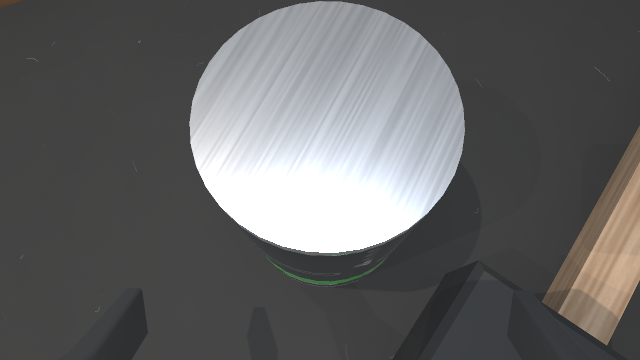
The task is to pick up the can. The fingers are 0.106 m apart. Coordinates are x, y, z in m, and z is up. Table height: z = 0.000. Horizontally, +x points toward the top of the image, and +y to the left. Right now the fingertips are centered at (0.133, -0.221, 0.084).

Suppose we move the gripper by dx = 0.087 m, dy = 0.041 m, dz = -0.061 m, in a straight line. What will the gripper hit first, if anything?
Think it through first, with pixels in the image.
Path of the gripper's tip: (326, 313) to (240, 126)
Height above the table: 0.084 m to 0.023 m
After 0.048 m, a finger hits the can at (425, 193).
Answer: The can

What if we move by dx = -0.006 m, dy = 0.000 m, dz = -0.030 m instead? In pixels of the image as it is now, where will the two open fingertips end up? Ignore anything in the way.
(175, 332) and (479, 335)

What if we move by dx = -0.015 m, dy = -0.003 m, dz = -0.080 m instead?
(214, 350) and (450, 351)

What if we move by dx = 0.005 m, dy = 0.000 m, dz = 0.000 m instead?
(147, 293) and (507, 295)
